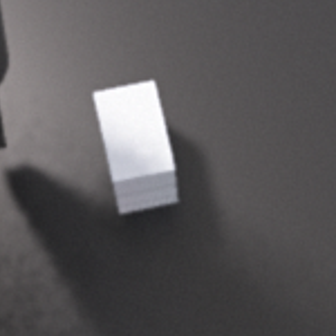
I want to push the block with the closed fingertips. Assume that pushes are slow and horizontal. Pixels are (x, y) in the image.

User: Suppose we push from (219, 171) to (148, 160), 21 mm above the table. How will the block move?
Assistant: It slides, and turns clockwise by about 20° (seen from above).
